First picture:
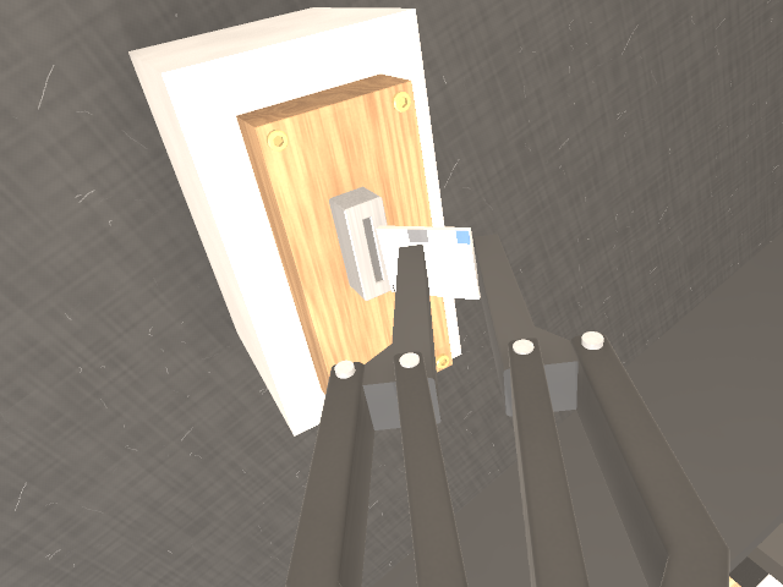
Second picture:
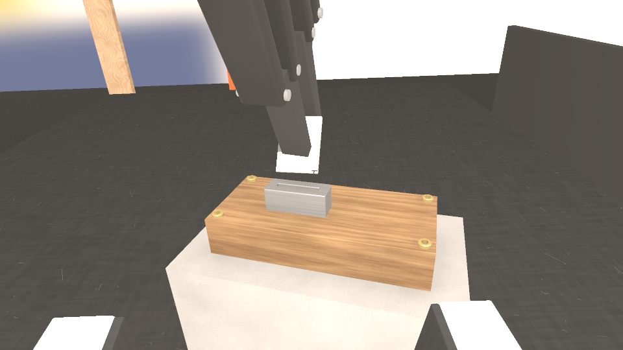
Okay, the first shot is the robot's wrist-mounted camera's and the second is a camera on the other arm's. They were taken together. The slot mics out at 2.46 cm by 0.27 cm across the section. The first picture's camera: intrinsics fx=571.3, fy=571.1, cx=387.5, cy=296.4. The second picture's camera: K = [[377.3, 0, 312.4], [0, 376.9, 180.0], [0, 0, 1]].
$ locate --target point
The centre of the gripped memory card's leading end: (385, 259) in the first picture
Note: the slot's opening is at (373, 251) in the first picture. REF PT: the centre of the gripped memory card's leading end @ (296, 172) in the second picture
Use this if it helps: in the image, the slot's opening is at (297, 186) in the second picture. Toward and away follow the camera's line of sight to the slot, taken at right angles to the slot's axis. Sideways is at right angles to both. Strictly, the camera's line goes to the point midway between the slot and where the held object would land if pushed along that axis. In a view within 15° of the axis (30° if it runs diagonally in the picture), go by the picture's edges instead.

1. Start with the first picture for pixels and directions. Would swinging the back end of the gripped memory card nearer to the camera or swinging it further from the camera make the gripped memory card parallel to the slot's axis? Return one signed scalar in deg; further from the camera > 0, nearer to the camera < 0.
-19

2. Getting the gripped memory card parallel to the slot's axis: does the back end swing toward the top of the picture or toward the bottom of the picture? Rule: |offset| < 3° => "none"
Down
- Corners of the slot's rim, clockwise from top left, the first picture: (363, 220), (370, 217), (383, 280), (376, 282)
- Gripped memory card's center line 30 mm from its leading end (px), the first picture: (469, 264)
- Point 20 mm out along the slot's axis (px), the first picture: (401, 272)
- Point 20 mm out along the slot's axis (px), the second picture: (295, 154)
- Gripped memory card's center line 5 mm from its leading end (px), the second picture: (297, 163)
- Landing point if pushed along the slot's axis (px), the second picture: (297, 186)
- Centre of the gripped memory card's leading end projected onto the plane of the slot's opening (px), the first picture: (373, 250)
